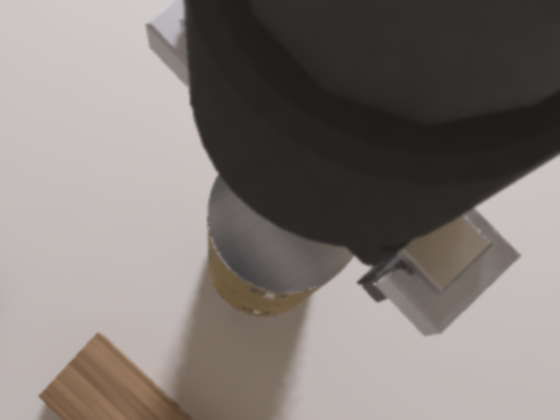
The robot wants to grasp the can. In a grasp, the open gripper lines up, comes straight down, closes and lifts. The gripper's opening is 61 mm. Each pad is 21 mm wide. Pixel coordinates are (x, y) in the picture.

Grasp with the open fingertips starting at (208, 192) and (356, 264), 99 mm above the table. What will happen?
It's held firmly, and lifts cleanly.
